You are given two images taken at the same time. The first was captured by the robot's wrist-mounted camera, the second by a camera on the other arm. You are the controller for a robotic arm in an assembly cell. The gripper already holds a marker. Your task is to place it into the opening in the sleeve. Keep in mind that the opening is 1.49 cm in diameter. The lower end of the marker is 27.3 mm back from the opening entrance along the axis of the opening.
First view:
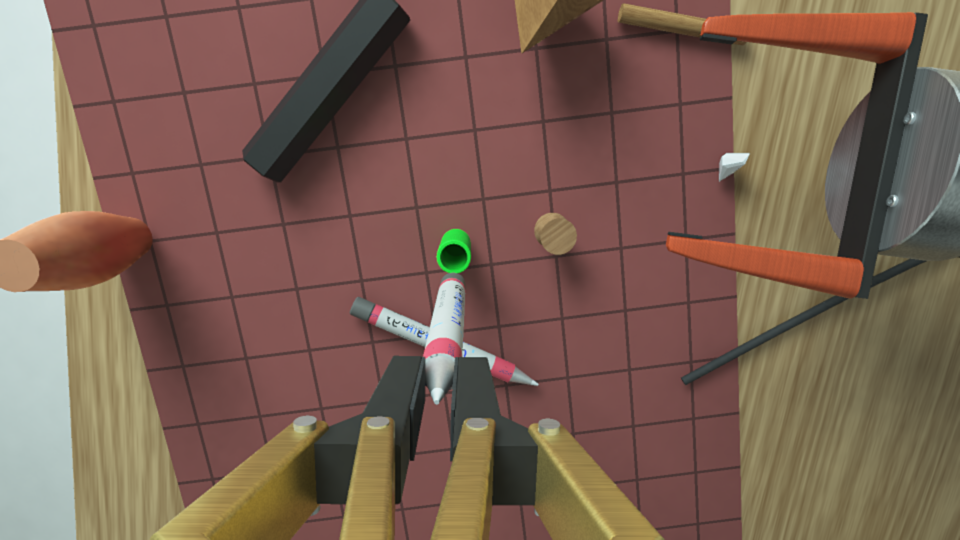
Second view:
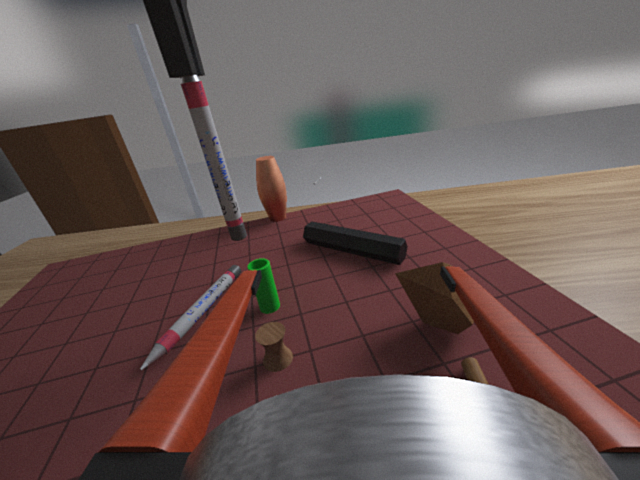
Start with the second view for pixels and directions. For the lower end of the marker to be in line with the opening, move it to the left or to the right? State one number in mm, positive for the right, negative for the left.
8.6
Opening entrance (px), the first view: (453, 257)
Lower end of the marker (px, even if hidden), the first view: (453, 284)
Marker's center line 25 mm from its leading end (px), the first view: (451, 297)
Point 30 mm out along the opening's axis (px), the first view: (451, 268)
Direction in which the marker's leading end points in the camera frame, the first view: [-0.03, -0.23, 0.97]
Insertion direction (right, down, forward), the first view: [-0.03, -0.22, 0.98]
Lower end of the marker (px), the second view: (239, 237)
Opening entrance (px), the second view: (258, 264)
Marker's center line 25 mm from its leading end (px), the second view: (230, 208)
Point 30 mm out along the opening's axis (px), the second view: (249, 232)
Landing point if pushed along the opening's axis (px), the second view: (247, 266)
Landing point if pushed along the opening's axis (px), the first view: (454, 272)
